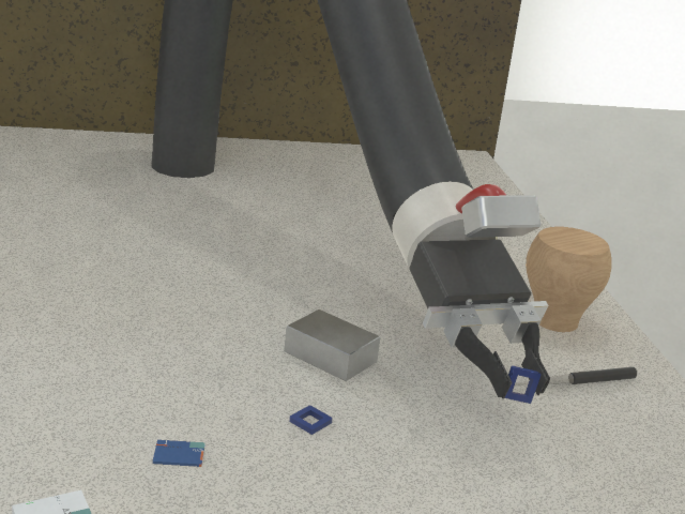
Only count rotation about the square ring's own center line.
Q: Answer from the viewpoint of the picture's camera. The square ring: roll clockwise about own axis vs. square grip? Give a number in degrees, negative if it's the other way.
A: 15
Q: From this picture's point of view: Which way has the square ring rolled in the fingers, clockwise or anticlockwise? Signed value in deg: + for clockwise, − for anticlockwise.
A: 15
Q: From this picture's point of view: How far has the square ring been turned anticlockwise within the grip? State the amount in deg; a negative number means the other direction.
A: -15
